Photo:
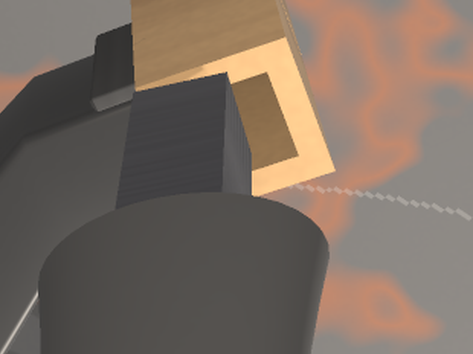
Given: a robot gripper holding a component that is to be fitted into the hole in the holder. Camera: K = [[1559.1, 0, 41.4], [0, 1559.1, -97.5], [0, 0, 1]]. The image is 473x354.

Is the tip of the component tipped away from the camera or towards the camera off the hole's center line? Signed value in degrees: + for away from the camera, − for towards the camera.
-1

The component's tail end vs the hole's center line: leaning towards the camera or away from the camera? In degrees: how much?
away, 1°

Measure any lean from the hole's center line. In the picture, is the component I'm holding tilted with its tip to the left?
No

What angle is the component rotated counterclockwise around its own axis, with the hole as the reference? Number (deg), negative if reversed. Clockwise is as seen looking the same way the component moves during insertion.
-4

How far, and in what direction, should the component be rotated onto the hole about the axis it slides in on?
4 degrees counterclockwise

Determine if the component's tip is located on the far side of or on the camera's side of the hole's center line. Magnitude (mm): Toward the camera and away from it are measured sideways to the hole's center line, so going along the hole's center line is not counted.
camera's side, 2.0 mm

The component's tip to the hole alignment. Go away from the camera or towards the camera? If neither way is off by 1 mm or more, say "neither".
away
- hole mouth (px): [235, 129]
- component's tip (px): [193, 121]
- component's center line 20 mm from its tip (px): [178, 307]
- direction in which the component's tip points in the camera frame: [0.13, -0.36, 0.92]
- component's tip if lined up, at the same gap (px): [238, 142]
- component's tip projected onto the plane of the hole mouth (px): [191, 108]
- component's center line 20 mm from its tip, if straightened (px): [214, 295]
